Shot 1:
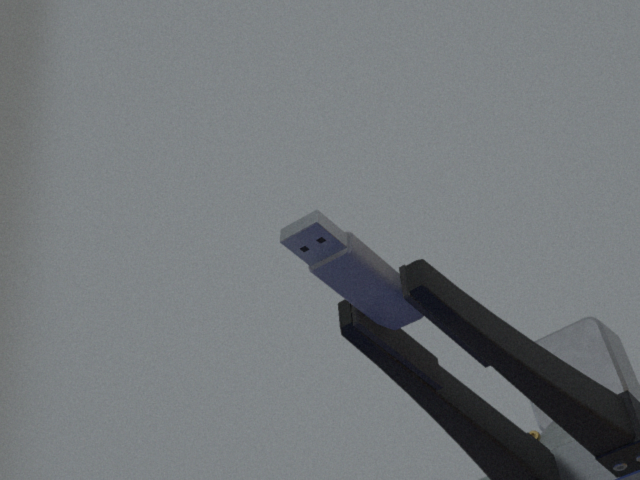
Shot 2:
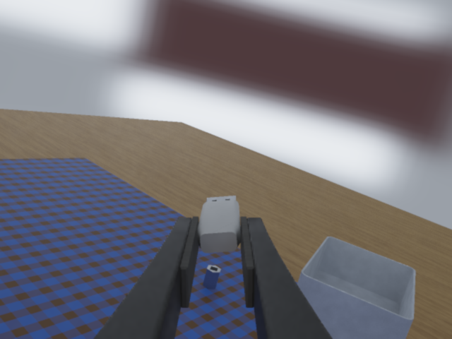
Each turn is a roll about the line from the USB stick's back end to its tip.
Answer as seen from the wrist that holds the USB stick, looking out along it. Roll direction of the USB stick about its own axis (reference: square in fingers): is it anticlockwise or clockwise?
Anticlockwise

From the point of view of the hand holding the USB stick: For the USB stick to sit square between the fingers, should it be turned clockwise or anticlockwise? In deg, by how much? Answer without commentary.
Clockwise, 5 degrees

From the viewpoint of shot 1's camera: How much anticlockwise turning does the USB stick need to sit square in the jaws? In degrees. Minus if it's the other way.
+5
